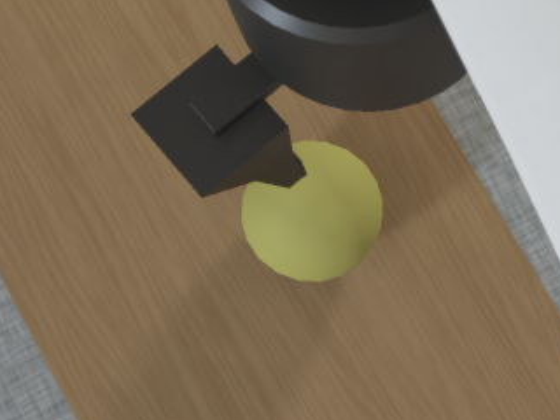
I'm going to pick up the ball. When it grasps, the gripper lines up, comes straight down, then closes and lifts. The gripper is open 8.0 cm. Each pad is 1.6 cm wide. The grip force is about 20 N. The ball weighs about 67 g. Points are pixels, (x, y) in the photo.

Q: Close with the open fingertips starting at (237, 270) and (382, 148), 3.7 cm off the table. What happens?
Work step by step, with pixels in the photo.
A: Way in: clear.
The fingers overlap it by 2.3 cm from their tips.
Width at the pads: 5.7 cm
Once gripped, the pads press on it about 10° from head-on.
Weight: about 67 g
Center of mass: (312, 211), 0.1 cm horizontally from the middle of where it's gripped
The pads can hold that.
Answer: It's held firmly, and lifts cleanly.
